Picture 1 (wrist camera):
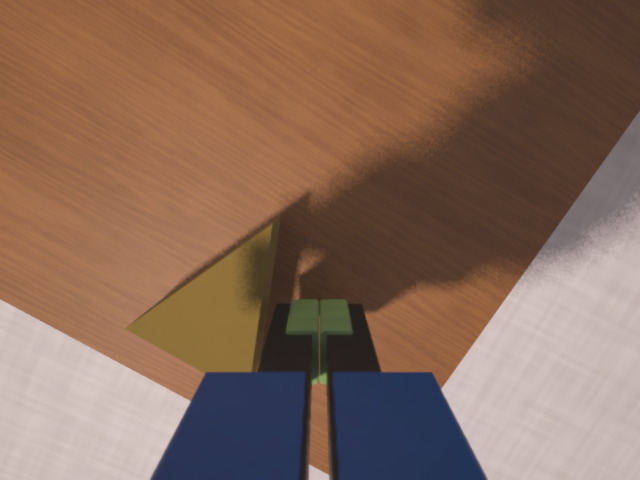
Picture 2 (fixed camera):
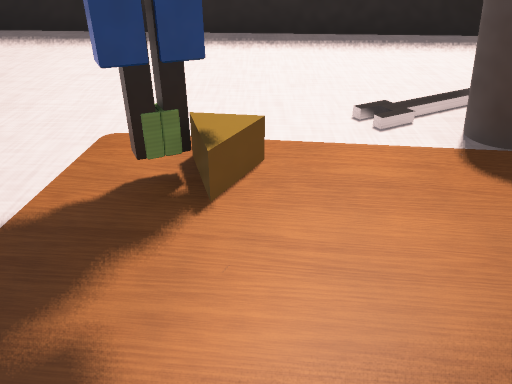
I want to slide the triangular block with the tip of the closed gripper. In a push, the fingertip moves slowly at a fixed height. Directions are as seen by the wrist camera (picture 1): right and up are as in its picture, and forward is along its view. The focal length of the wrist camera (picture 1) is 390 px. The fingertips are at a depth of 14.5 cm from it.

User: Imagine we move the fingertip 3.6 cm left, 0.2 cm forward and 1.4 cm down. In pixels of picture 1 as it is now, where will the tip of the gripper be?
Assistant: (224, 359)

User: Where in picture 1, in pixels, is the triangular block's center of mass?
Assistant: (225, 304)

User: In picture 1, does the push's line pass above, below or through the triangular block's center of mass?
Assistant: Below it

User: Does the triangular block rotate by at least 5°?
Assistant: Yes.
